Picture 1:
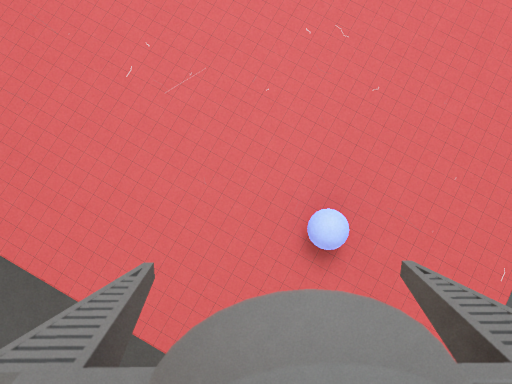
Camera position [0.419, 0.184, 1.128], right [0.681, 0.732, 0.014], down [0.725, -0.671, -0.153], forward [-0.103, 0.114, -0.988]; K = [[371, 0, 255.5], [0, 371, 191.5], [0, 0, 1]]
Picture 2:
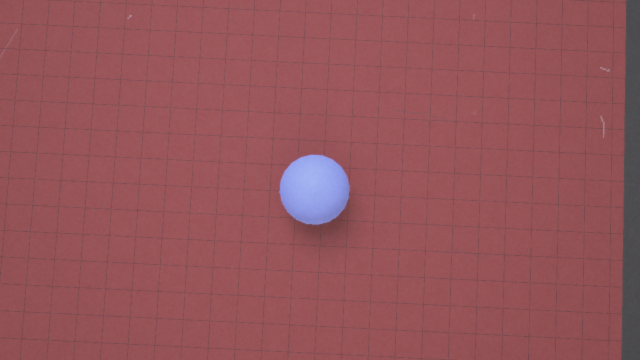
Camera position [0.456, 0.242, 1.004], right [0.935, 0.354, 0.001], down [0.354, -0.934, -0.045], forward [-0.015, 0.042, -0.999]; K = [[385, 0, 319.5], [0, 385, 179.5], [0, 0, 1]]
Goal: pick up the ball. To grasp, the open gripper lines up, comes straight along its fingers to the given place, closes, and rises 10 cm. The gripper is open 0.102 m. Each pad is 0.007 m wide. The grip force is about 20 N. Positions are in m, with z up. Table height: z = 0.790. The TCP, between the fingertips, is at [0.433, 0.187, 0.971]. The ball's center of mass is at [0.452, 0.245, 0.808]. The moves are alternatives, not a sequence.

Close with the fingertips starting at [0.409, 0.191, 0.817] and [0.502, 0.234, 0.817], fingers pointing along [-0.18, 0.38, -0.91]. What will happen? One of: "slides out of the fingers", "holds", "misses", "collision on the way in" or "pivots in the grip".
misses

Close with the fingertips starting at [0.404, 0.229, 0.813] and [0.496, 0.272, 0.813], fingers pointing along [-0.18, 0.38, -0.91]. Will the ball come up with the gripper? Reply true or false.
true

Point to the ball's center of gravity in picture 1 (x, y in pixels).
[328, 229]
